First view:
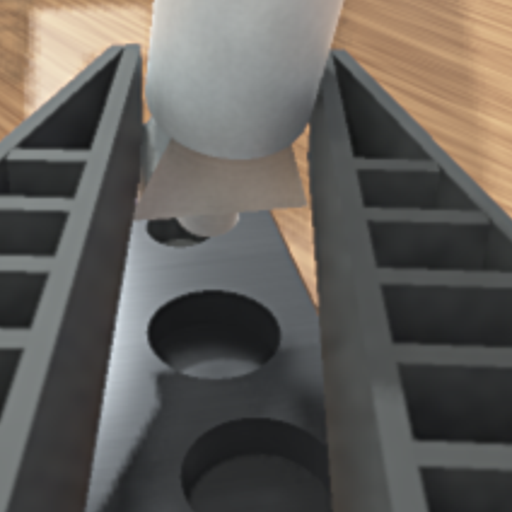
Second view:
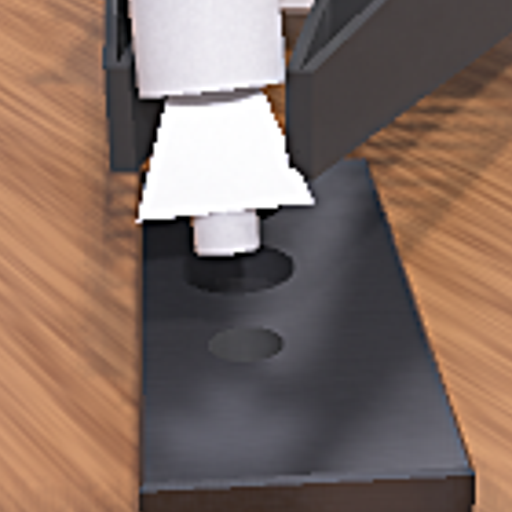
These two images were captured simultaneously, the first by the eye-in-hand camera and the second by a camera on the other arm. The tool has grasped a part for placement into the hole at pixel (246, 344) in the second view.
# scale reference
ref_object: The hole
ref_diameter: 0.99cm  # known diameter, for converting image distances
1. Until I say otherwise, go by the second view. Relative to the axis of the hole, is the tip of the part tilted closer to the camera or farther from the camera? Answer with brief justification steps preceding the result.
If it were straight, the part would be seen about 65° from end-on
It's seen about 83° from end-on
Its top leans 83 - 65 = 18° farther from the camera, so its tip points closer to the camera
Answer: closer

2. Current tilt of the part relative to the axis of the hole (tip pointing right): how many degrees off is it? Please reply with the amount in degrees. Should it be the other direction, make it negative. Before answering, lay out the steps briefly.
Tip at (227, 250)
30 mm back along its center line: (206, 20)
If it were straight, that would be at (220, 29)
The difference has a component of 14.9 px left
At about 7.88 px/mm, that's 14.9 / 7.88 = 1.9 mm
Its top leans asin(1.9 / 30) = 4° that way, so its tip points right
Answer: 4

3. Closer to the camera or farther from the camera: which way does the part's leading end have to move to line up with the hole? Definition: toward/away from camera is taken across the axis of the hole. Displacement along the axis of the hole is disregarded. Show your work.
The second view: tip at (227, 250), hole at (246, 344)
The first view: tip at (206, 211), hole at (180, 227)
Let g be the gap along the axis, d the offset away from the second view's camera, and s the offset to the right in the second view
s ≈ -2.2 mm
In the second view it looks 12.7 mm out along the axis: 0.88 g + 0.47 d = 12.7
In the first view it looks 2.0 mm out along the axis: 0.82 g - 0.56 d - 0.08 s = 2.0
Solving: g = 9.1 mm, d = 10.0 mm
Answer: closer
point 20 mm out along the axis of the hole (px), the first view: (179, 104)
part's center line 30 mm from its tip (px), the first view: (239, 39)
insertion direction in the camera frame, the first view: [0.00, 0.86, 0.52]
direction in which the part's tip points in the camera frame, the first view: [-0.10, 0.66, 0.74]
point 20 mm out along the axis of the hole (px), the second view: (243, 203)
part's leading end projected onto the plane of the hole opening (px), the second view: (229, 310)
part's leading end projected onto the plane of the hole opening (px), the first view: (206, 267)

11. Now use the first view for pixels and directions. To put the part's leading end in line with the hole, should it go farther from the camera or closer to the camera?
farther

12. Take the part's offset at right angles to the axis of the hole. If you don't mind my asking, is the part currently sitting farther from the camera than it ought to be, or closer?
closer
